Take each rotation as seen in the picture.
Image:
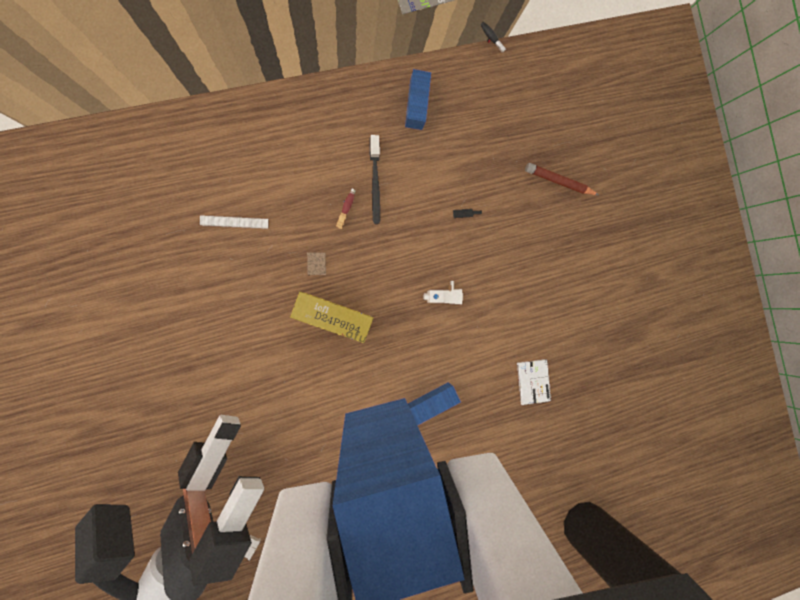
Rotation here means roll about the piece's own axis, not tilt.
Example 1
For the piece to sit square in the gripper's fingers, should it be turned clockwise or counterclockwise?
Clockwise
